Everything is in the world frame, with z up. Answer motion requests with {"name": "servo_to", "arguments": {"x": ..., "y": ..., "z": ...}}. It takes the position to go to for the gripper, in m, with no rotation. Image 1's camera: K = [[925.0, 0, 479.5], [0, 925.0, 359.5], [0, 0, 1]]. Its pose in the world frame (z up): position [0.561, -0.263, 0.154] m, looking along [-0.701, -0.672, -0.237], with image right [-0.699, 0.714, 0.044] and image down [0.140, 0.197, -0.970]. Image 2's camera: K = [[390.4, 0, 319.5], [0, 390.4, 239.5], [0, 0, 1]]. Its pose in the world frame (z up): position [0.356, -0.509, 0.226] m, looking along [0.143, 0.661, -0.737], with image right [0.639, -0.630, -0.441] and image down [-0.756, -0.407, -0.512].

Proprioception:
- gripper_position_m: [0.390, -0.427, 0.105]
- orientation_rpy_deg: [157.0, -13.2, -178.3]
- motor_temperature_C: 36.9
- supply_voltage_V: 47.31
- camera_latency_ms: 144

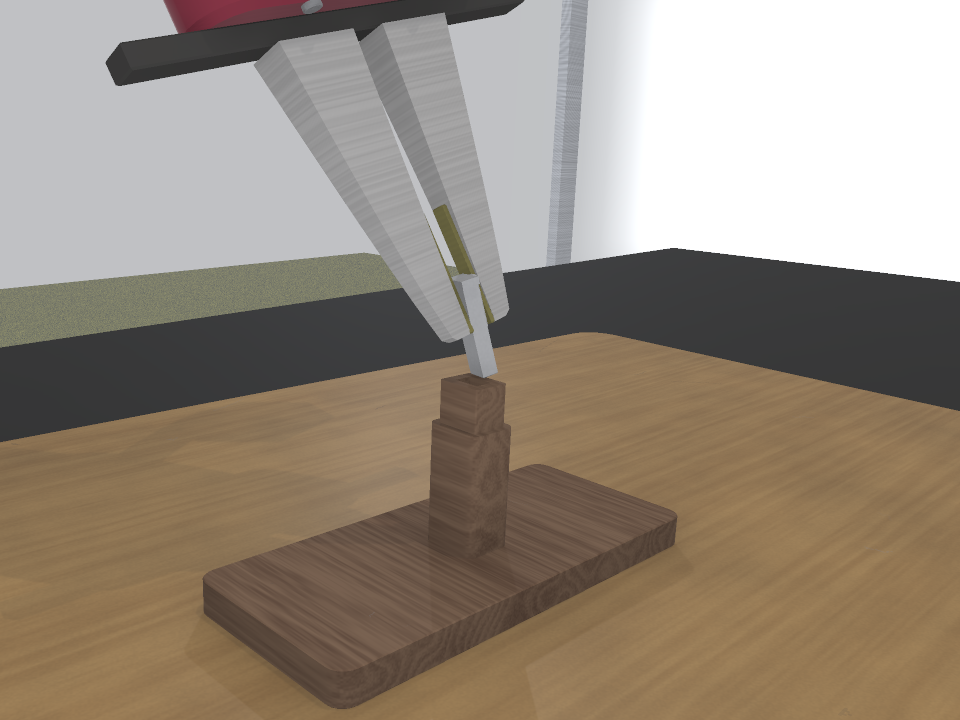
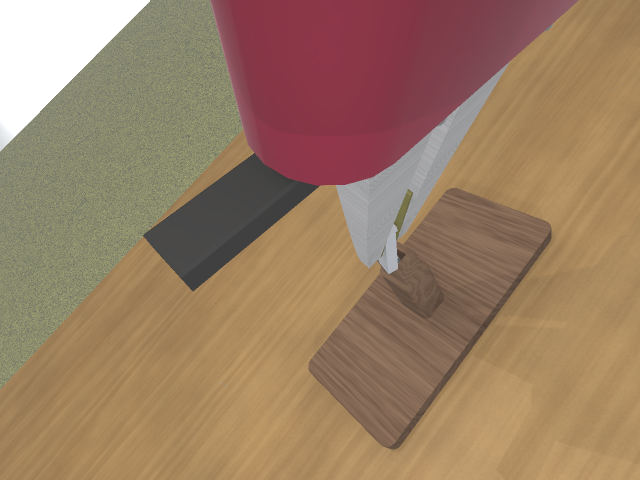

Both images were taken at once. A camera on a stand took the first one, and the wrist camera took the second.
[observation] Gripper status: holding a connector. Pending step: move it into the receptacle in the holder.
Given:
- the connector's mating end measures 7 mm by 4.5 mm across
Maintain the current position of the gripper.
{"name": "servo_to", "arguments": {"x": 0.390, "y": -0.427, "z": 0.105}}
